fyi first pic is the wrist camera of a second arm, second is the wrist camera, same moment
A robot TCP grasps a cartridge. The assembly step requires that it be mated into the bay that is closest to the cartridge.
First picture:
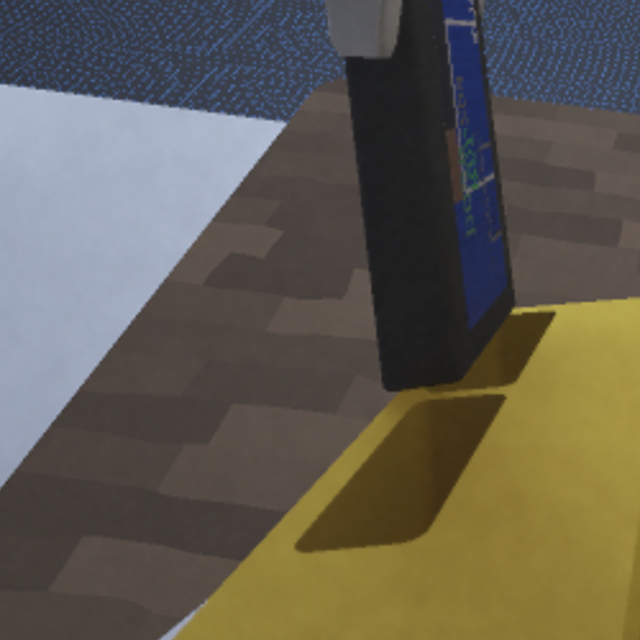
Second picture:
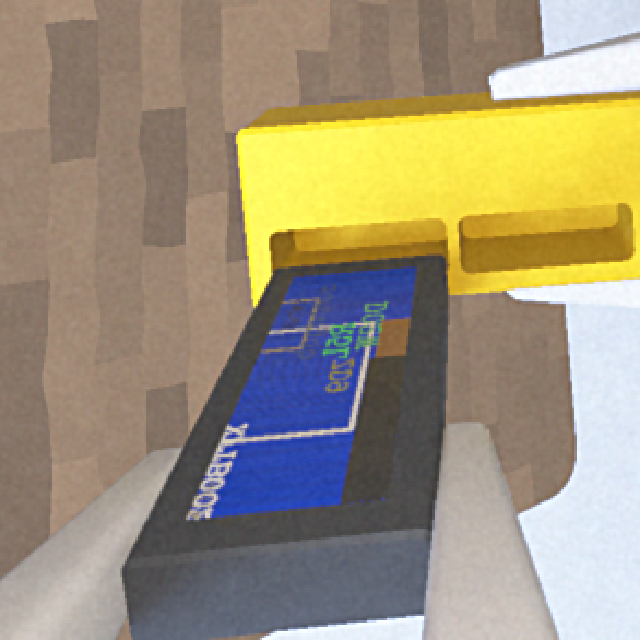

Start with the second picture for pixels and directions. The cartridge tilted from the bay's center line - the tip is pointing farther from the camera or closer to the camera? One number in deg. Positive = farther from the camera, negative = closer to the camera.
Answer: -3

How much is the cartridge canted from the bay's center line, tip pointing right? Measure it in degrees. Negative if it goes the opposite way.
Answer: -2

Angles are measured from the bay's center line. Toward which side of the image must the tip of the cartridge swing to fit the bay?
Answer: Right

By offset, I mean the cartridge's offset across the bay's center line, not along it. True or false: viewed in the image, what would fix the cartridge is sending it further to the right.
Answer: False

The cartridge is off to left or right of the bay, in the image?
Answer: Right

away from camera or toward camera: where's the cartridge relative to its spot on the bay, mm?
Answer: away from camera, 5.5 mm

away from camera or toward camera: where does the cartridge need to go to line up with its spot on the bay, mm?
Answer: toward camera, 5.5 mm
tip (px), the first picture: (457, 345)
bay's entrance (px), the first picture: (499, 346)
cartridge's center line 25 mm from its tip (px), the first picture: (437, 175)
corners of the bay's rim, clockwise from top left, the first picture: (488, 315), (558, 309), (513, 386), (421, 394)
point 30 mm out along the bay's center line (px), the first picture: (488, 141)
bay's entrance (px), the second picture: (359, 253)
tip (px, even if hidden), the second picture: (361, 285)
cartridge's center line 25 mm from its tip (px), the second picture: (340, 365)
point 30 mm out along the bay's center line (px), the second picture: (328, 334)
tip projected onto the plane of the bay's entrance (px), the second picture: (362, 283)
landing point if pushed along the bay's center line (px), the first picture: (458, 349)

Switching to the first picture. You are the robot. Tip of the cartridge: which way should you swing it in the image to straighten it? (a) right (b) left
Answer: b

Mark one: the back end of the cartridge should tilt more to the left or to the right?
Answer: right
